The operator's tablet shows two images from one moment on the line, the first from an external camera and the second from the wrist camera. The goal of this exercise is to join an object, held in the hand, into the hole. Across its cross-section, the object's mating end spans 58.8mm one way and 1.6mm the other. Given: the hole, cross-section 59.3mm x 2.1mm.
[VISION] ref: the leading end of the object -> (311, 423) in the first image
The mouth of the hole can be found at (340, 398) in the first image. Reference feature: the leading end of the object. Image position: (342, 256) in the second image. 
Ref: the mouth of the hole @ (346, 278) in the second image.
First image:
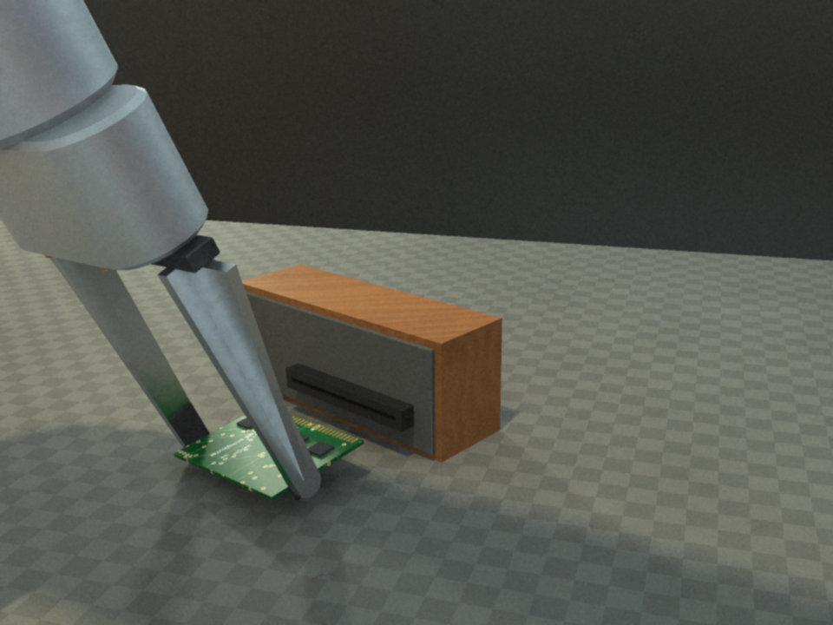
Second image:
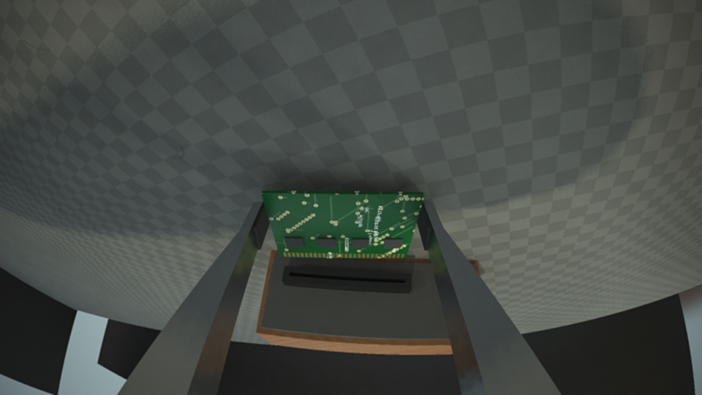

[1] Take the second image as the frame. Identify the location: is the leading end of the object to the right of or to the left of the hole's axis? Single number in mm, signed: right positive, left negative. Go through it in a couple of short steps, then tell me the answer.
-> Leading end at (342, 256), hole at (346, 278)
Gap along the axis ≈ 17.5 mm
Pushed straight in, it lands at (343, 270)
Its miss has a component of 2.4 px left
Scale that way ≈ 1.97 px/mm
Offset = 2.4 / 1.97 = 1.2 mm
Answer: -1.2
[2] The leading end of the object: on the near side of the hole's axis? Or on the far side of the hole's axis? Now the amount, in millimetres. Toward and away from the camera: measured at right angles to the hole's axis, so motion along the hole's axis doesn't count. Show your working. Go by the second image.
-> The second image: leading end at (342, 256), hole at (346, 278)
The first image: leading end at (311, 423), hole at (340, 398)
Let g be the gap along the axis, d the offset away from the second image's camera, and s the offset to the right in the second image
s ≈ -1.2 mm
In the second image it looks 10.1 mm out along the axis: 0.36 g + 0.93 d + 0.01 s = 10.1
In the first image it looks 14.1 mm out along the axis: 0.78 g + 0.25 d + 0.57 s = 14.1
Solving: g = 17.7 mm, d = 4.0 mm
Answer: 4.0 mm to the far side
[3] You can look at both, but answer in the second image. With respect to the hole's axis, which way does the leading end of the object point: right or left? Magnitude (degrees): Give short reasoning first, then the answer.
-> Leading end at (342, 256)
30 mm back along its center line: (342, 216)
If it were straight, that would be at (340, 223)
The difference has a component of 2.3 px right
At about 2.61 px/mm, that's 2.3 / 2.61 = 0.9 mm
Its rear end leans asin(0.9 / 30) = 2° that way, so its leading end points left
Answer: 2° left
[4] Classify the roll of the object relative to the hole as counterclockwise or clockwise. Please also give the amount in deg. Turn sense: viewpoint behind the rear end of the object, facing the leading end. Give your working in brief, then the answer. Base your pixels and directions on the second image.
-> Across its leading end, its midline runs from (282, 255) to (404, 256)
Matched to the hole, that would run from (282, 251) to (404, 260)
So it's rolled about 4° counterclockwise
Answer: 4° counterclockwise
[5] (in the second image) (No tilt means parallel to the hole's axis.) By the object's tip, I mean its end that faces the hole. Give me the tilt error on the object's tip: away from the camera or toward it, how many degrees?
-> Toward the camera, 6°
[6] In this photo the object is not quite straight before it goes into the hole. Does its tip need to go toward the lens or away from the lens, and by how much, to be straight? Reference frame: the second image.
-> Away from the lens, 6°
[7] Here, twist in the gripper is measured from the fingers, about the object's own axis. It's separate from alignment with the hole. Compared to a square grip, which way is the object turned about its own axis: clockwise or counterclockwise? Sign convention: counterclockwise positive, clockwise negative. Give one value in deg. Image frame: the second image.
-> 0
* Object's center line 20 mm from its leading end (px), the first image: (271, 446)
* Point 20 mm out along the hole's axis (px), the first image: (303, 414)
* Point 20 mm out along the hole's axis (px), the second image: (346, 262)
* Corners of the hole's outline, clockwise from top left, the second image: (290, 271), (404, 279), (404, 283), (289, 275)
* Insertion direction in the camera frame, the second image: [0.01, 0.58, 0.82]
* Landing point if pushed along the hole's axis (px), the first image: (344, 408)
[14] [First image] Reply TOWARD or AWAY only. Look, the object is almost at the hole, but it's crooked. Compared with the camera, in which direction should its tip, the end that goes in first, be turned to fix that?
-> AWAY
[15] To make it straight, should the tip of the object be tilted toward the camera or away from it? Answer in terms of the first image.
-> The tip should be tilted 4° away from the camera.
